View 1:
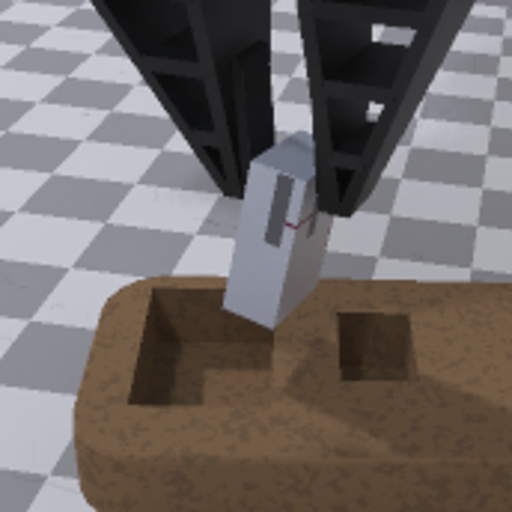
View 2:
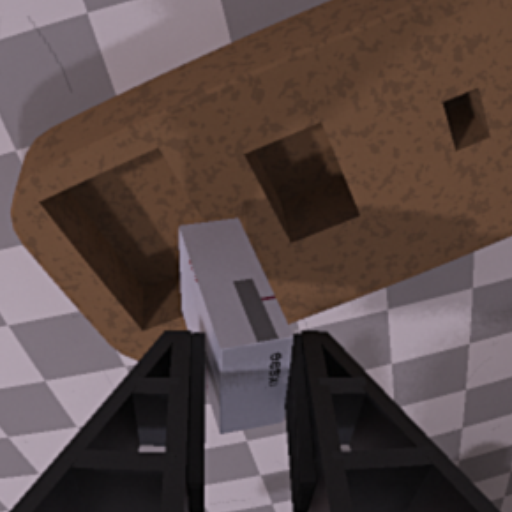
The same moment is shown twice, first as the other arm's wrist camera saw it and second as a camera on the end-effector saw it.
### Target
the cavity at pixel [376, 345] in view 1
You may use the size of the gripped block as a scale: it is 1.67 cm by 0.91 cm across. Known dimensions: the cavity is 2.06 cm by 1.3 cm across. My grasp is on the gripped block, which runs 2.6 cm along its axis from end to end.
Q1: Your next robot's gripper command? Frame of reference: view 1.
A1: Tilt the gripped block's rear end 10° left, pivoting on its leading end. Twist it 26° counterclockwise, as seen from its rear end. Move the gripped block 18.0 mm right. Then guide it straight in.

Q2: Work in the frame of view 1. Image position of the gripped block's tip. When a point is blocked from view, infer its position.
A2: (271, 297)

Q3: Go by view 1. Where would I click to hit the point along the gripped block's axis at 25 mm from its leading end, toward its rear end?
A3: (301, 162)

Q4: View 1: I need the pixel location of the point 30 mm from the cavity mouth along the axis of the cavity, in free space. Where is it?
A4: (388, 187)

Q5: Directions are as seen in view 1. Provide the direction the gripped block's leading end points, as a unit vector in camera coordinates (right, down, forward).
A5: [-0.25, 0.82, 0.52]

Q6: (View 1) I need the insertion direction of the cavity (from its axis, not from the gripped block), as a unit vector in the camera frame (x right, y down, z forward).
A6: [-0.07, 0.83, 0.55]

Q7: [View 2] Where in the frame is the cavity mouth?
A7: (305, 186)

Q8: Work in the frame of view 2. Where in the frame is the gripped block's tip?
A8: (208, 265)

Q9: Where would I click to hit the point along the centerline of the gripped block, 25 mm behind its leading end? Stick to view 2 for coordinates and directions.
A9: (252, 381)

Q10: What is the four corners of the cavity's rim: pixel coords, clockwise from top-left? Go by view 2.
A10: (243, 154), (321, 121), (360, 215), (290, 243)

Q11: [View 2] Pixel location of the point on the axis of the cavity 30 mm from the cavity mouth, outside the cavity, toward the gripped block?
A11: (345, 322)

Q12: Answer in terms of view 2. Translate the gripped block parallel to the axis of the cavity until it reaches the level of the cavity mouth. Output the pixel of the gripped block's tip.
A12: (205, 227)

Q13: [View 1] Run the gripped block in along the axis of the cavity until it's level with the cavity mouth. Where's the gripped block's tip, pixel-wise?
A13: (270, 344)
